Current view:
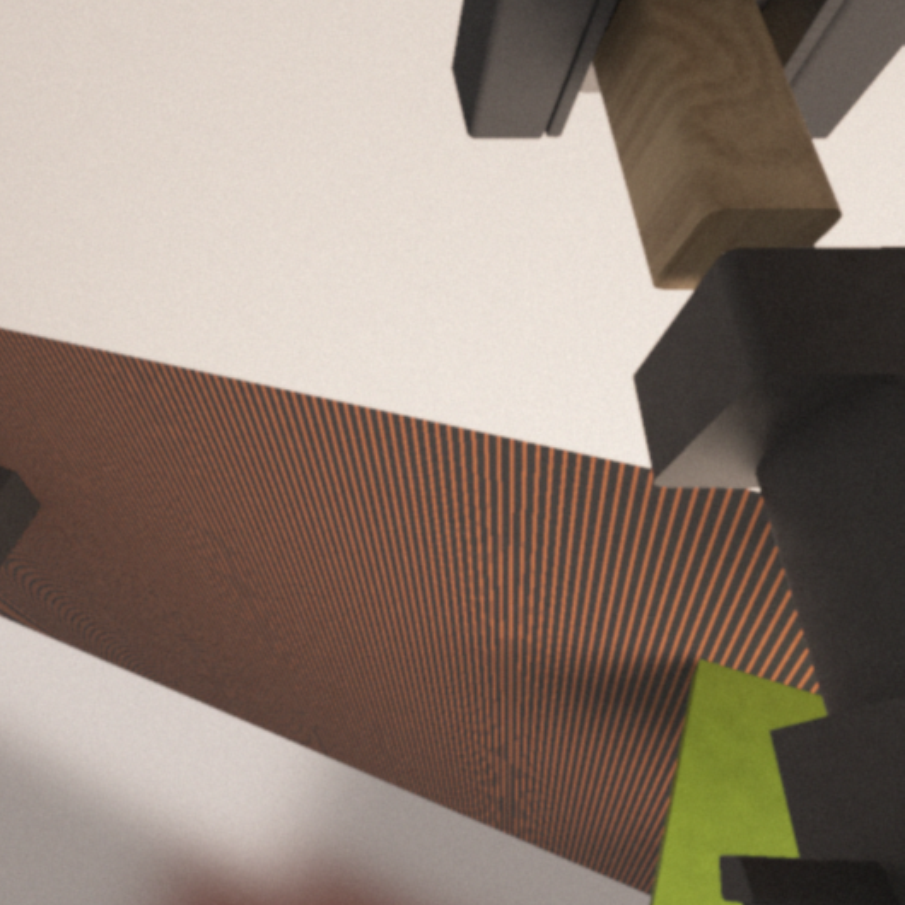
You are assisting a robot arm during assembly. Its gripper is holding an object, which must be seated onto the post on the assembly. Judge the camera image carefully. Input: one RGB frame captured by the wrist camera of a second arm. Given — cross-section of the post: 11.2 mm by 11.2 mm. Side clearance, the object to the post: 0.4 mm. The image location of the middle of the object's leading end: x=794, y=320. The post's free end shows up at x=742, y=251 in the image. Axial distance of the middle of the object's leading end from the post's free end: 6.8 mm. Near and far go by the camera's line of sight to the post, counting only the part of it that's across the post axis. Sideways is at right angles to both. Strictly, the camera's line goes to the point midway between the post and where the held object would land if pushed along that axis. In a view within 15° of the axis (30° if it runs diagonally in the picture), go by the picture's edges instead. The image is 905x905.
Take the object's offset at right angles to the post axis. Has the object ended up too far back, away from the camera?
Yes

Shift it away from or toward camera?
Toward

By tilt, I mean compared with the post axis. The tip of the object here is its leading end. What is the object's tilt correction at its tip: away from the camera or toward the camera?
The tip needs 2° toward the camera.

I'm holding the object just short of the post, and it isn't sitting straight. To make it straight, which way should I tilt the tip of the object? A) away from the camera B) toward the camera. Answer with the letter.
B

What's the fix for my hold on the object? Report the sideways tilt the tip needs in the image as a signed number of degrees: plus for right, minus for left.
-2°

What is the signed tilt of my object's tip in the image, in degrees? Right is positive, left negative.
2°

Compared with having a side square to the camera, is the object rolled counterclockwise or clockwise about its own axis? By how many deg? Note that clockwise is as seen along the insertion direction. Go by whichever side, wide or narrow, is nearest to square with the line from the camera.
34 deg clockwise

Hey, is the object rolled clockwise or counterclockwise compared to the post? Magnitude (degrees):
4 deg counterclockwise

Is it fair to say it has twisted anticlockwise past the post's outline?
Yes

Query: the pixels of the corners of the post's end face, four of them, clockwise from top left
x=709, y=208, x=852, y=208, x=769, y=290, x=646, y=290

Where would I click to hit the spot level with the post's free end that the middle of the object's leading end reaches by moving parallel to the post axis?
x=770, y=251

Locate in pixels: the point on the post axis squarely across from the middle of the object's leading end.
x=765, y=320
